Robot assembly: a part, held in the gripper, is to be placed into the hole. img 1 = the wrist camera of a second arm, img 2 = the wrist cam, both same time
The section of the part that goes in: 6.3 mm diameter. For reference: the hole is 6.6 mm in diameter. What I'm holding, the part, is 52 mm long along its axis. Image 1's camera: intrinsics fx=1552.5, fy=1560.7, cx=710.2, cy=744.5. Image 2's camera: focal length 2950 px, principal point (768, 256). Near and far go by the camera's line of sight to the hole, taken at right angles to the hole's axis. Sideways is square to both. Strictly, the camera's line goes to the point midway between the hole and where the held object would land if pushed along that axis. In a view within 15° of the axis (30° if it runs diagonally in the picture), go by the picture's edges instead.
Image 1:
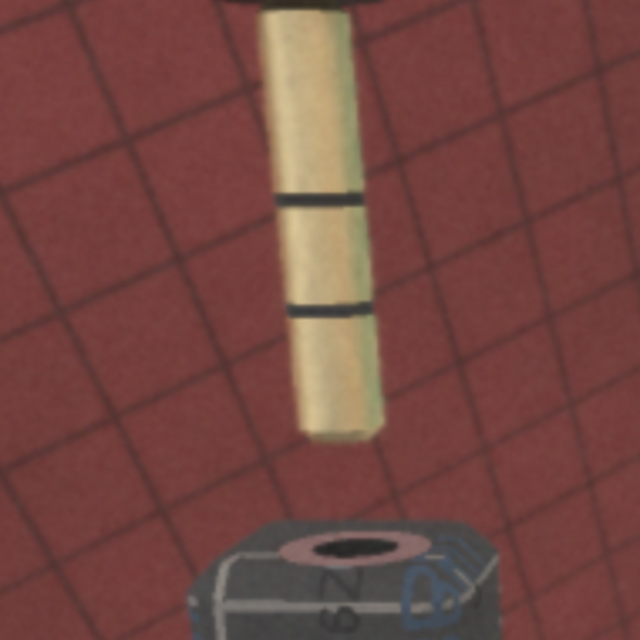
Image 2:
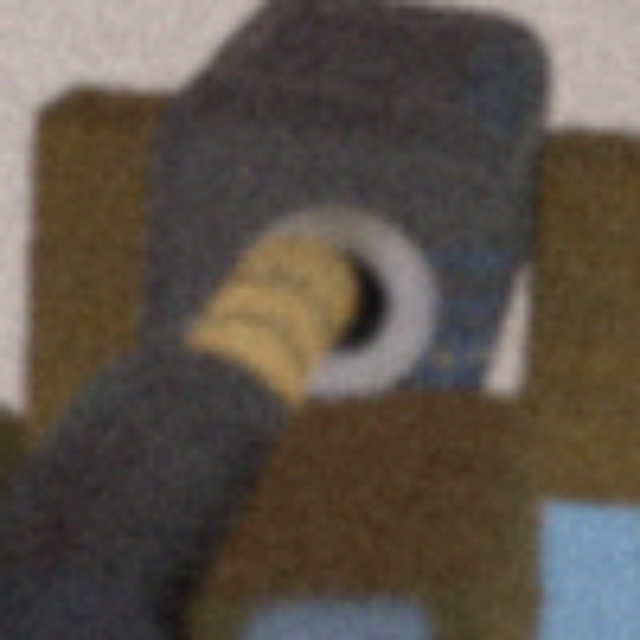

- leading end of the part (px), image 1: (342, 437)
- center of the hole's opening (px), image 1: (355, 548)
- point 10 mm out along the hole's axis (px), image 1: (344, 414)
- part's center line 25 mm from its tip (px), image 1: (308, 78)
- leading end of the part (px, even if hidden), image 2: (298, 282)
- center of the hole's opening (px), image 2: (336, 302)
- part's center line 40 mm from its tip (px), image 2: (135, 543)
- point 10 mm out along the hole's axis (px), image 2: (308, 353)
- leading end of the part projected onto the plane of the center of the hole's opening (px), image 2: (320, 246)
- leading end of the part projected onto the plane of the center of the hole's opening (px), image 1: (351, 538)
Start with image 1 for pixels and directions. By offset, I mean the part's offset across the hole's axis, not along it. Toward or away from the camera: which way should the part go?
Toward the camera
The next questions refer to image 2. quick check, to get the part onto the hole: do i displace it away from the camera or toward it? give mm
away from the camera, 3 mm
